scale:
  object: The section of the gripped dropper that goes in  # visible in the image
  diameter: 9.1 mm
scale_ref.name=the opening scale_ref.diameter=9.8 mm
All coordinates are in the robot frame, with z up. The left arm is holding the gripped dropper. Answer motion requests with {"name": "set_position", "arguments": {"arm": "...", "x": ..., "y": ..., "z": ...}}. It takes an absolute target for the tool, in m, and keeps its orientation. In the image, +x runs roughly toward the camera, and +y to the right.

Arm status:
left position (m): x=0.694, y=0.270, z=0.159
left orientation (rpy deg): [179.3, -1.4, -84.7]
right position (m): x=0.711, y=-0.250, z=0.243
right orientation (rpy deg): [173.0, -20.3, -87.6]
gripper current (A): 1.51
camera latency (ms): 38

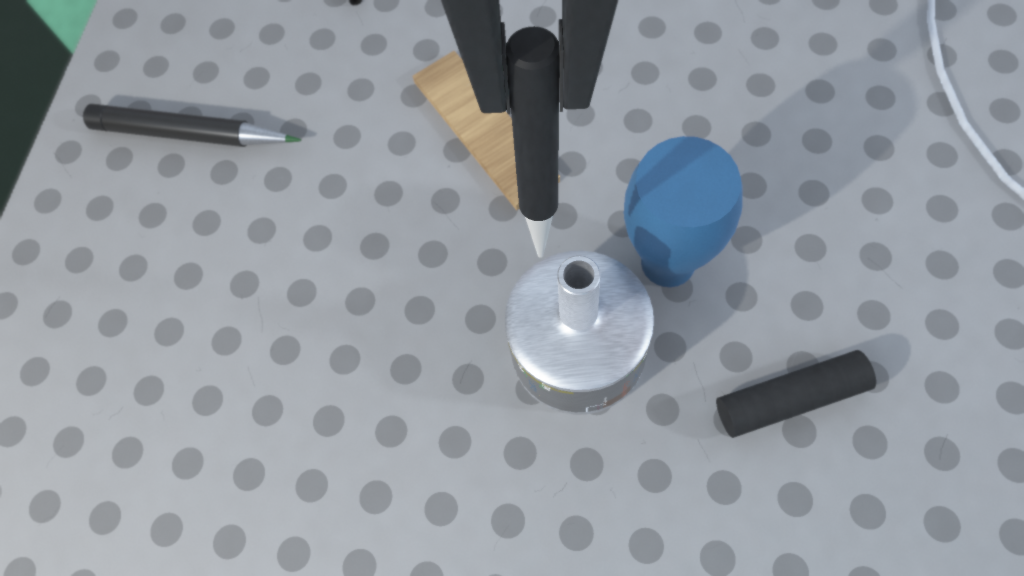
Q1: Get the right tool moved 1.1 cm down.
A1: {"name": "set_position", "arguments": {"arm": "right", "x": 0.711, "y": -0.250, "z": 0.232}}
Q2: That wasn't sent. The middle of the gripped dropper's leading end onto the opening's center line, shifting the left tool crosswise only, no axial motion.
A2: {"name": "set_position", "arguments": {"arm": "left", "x": 0.699, "y": 0.282, "z": 0.159}}
